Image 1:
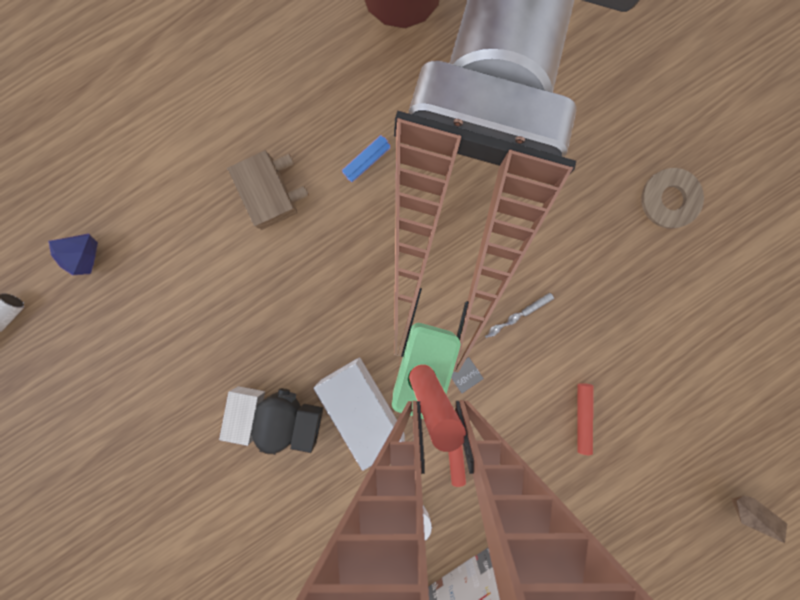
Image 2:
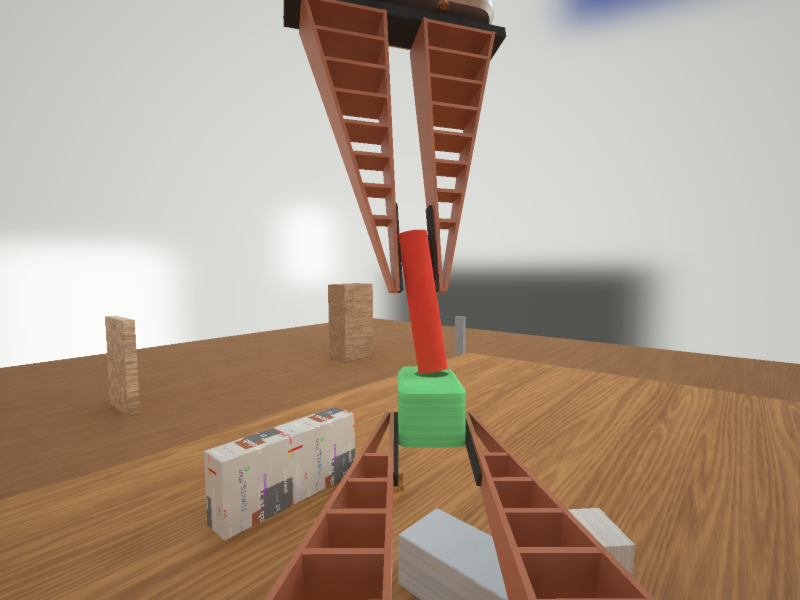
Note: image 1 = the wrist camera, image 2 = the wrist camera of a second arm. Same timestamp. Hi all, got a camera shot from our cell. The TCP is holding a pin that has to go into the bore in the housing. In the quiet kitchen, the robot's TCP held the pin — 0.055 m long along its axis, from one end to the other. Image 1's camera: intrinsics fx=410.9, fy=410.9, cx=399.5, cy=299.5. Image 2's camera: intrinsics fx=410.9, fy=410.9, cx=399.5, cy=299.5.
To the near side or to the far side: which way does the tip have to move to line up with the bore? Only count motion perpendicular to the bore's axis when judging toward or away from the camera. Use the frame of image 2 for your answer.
far side
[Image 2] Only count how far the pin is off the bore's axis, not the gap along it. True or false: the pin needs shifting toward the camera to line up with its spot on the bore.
False
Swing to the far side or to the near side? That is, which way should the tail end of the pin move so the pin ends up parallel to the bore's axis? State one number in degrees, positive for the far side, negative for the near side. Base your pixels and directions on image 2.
-4.0
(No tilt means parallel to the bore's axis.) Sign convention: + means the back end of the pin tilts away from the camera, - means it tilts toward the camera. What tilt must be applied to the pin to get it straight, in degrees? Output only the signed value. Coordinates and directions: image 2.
-4.0
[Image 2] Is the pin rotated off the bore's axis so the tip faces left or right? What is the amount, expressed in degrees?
right, 8.7°
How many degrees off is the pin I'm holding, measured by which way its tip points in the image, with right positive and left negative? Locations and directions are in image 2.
8.7°
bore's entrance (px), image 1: [422, 379]
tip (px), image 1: [422, 376]
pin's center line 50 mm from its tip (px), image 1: [444, 428]
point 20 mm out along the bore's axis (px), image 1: [424, 391]
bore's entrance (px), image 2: [431, 373]
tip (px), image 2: [433, 370]
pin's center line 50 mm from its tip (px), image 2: [414, 246]
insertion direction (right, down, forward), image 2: [0.00, 1.00, 0.02]
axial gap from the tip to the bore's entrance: 2 mm
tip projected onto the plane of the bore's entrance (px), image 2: [433, 374]
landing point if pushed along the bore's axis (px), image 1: [422, 375]
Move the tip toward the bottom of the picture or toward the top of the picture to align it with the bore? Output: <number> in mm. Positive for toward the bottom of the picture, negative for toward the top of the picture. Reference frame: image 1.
+2
